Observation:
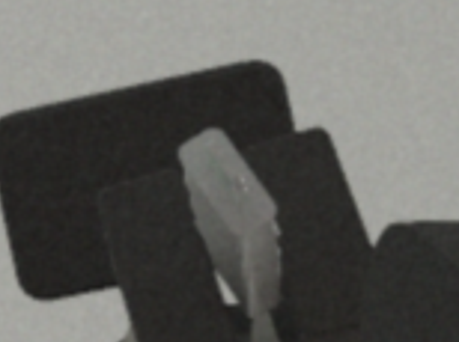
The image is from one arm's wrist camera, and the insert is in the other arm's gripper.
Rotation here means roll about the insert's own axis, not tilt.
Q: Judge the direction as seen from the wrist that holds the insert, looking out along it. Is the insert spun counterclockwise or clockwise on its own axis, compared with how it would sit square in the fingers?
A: clockwise
